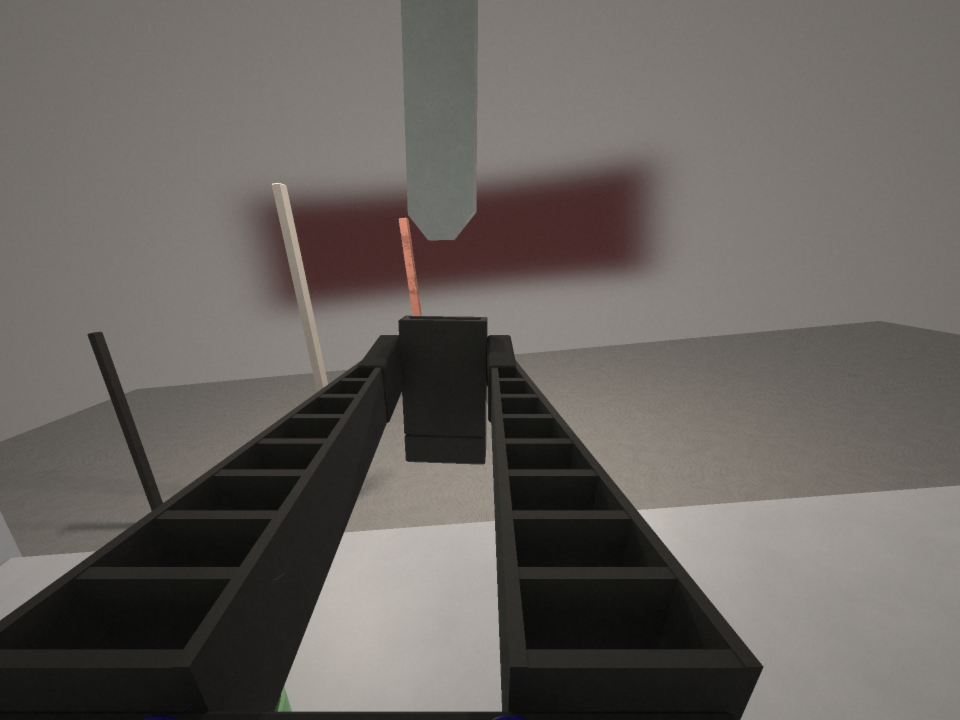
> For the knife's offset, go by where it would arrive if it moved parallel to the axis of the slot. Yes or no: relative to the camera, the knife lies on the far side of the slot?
No

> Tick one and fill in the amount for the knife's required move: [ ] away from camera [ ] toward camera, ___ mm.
Away from camera, 15.1 mm
